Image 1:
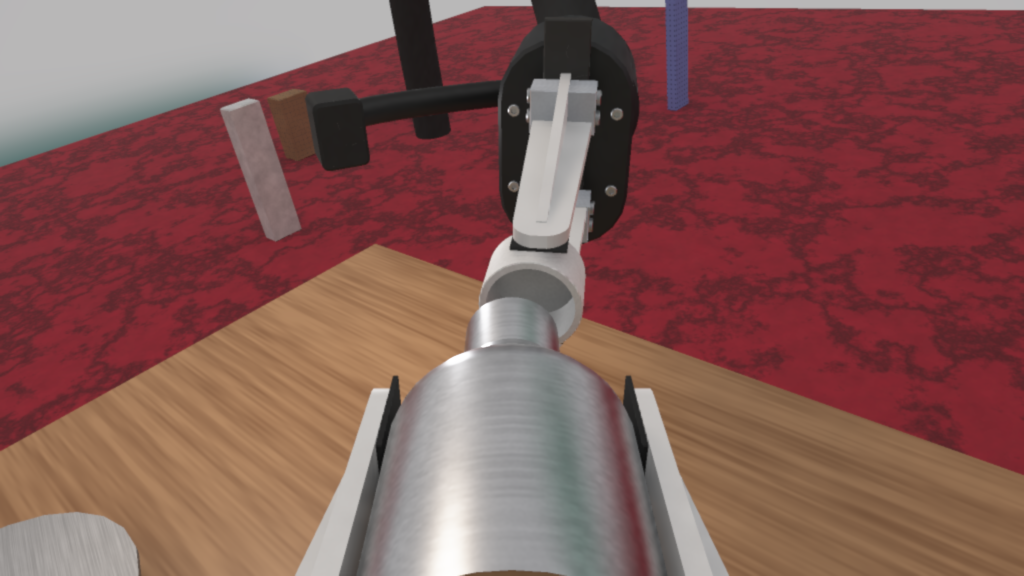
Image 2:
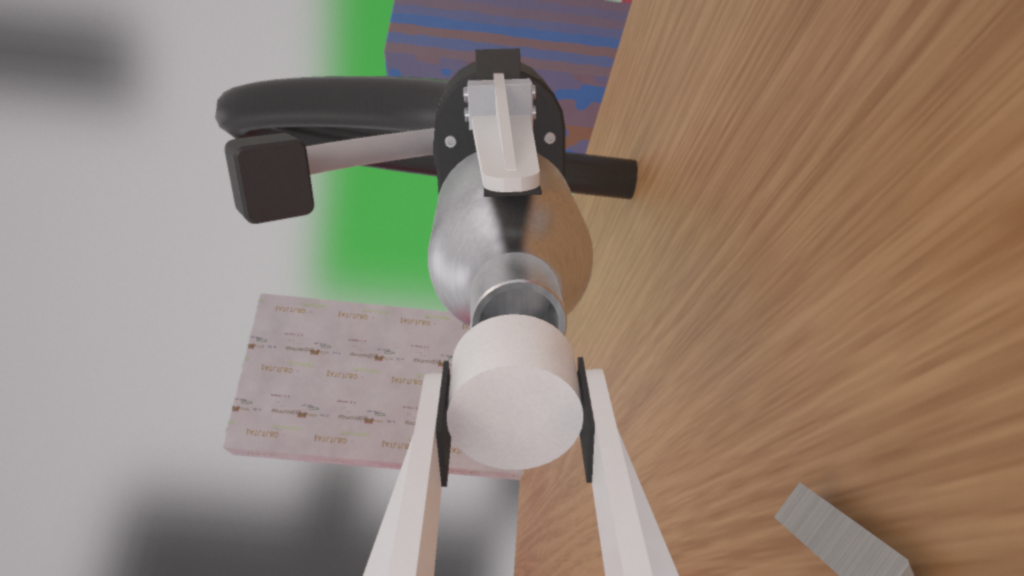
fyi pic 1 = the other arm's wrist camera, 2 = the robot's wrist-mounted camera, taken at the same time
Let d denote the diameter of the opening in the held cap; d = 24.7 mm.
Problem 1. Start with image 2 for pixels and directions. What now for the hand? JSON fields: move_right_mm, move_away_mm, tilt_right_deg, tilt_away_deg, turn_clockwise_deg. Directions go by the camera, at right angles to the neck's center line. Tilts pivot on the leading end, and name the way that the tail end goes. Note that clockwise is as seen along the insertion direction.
{"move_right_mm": 2.3, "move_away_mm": -4.8, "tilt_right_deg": 2, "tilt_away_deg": -7, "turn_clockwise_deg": 0}
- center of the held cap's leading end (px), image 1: (530, 308)
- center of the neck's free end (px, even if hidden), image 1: (511, 336)
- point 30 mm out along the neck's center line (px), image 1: (511, 281)
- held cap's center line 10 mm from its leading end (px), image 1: (533, 289)
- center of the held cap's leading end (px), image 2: (513, 365)
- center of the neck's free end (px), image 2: (518, 325)
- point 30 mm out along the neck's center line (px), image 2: (526, 389)
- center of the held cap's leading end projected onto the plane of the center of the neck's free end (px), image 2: (511, 343)
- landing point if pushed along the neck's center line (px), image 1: (531, 329)
